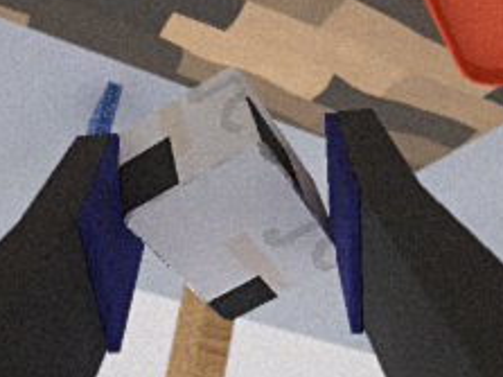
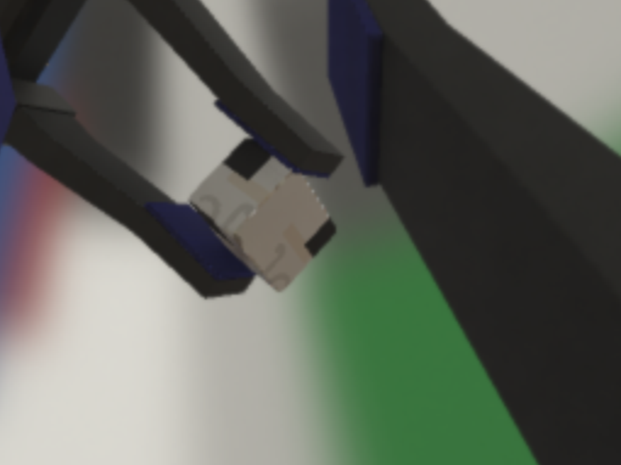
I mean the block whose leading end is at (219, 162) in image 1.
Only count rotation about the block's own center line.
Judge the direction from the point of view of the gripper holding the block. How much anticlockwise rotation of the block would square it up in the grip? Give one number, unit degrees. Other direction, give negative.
-23

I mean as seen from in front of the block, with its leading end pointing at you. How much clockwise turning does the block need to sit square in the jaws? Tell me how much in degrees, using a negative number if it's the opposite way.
-23
